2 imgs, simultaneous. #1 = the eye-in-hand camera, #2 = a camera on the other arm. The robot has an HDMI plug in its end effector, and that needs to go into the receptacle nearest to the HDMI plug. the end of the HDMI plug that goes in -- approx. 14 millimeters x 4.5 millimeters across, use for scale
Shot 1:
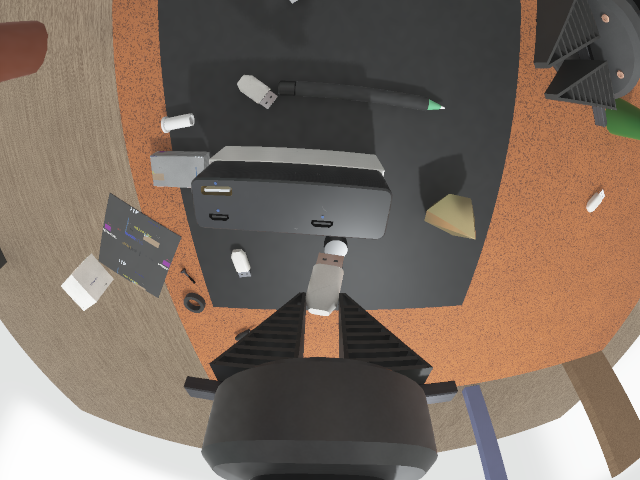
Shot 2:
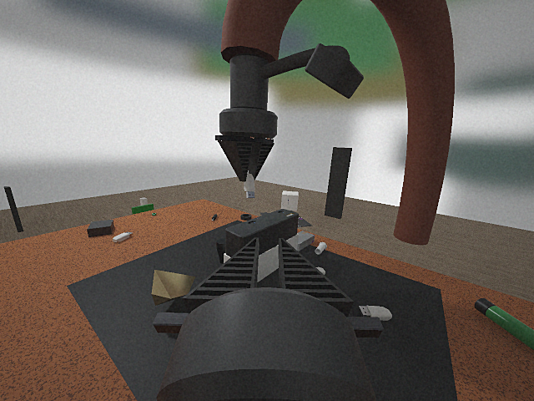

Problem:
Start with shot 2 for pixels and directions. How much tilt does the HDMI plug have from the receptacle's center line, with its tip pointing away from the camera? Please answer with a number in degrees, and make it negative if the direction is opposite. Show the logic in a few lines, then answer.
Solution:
If it were straight, the HDMI plug would be seen about 75° from end-on
It's seen about 95° from end-on
Its back end leans 95 - 75 = 20° further from the camera, so its tip points nearer to the camera
Answer: -20
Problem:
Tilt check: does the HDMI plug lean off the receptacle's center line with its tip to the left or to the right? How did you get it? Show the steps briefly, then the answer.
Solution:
Tip at [250, 198]
30 mm back along its center line: [248, 177]
If it were straight, that would be at [250, 177]
The difference has a component of 2.4 px to the left
At about 0.72 px/mm, that's 2.4 / 0.72 = 3.3 mm
Its back end leans asin(3.3 / 30) = 6° that way, so its tip points to the right
Answer: right
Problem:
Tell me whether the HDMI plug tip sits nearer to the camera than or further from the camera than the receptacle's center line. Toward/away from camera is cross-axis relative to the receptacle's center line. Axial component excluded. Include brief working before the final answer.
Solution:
Shot 2: tip at [250, 198], receptacle at [251, 222]
Shot 1: tip at [331, 256], receptacle at [322, 223]
Let g be the gap along the axis, d the offset away from shot 2's camera, and s the offset to the right in shot 2
s ≈ -3.0 mm
In shot 2 it looks 33.7 mm out along the axis: 0.93 g + 0.37 d = 33.7
In shot 1 it looks 5.7 mm across the axis (right is positive): -0.75 d - 0.66 s = 5.7
Solving: g = 38.2 mm, d = -5.0 mm
Answer: nearer
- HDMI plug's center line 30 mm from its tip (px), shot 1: [320, 304]
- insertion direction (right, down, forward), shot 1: [0.02, -0.53, 0.85]
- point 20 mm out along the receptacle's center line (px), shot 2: [252, 209]
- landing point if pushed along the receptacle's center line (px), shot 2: [249, 223]
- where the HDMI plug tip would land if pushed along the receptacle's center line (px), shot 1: [330, 222]
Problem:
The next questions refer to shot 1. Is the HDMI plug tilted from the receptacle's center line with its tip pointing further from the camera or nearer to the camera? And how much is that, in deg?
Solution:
nearer, 18°
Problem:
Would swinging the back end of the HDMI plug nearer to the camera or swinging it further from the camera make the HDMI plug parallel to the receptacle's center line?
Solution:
nearer
